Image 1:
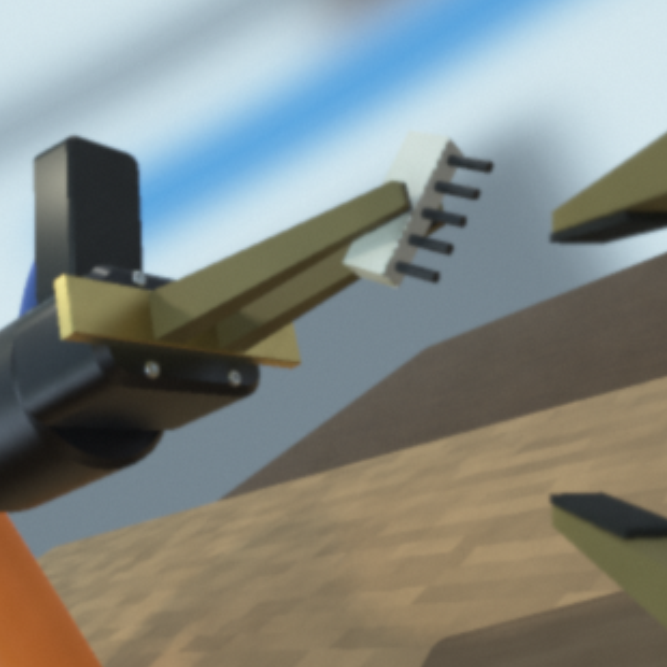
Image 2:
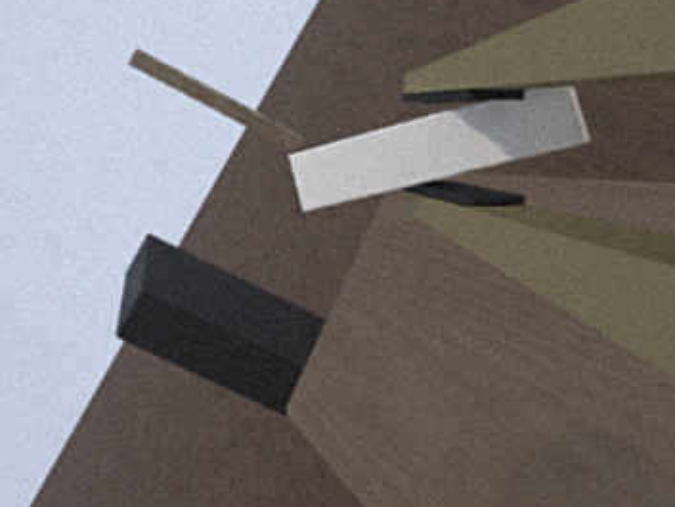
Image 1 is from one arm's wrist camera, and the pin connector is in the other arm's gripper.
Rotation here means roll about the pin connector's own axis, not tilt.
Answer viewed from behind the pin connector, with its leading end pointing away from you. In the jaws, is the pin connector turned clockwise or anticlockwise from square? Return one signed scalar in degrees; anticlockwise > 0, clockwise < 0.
15.8

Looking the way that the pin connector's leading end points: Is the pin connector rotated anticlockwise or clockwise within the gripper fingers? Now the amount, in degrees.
Anticlockwise, 15.8°

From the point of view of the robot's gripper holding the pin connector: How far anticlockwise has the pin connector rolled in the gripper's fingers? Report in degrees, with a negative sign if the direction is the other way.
15.8
